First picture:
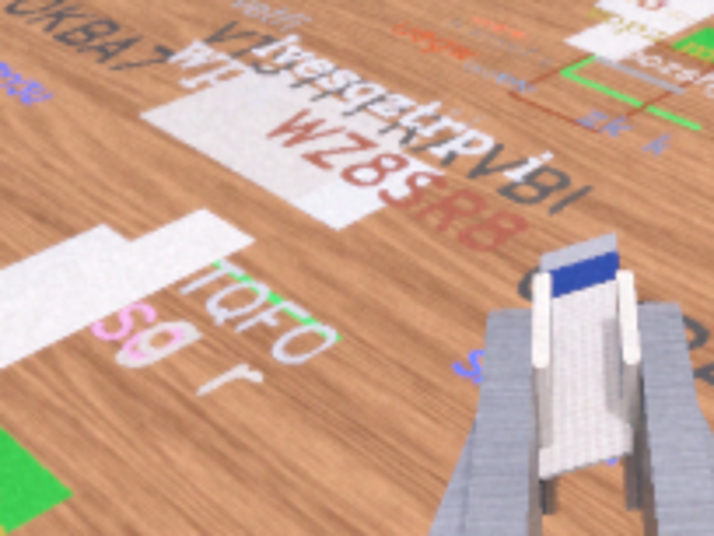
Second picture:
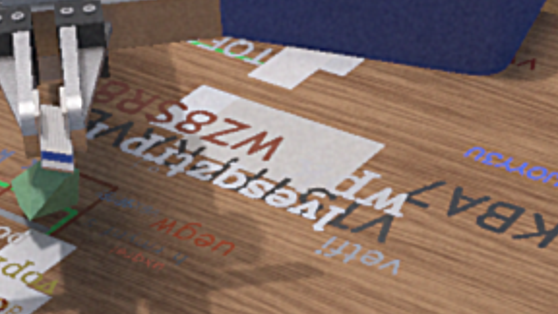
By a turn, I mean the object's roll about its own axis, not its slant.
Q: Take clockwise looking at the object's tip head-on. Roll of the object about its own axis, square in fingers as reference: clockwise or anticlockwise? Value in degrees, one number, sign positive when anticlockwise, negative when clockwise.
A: -18

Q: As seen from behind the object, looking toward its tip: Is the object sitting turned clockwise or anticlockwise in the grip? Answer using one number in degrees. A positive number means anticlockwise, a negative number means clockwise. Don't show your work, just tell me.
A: 18

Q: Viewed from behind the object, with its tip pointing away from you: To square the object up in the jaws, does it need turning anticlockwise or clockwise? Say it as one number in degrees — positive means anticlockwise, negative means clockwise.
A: -18

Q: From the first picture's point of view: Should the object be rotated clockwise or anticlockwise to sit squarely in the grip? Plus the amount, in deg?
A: clockwise, 18°
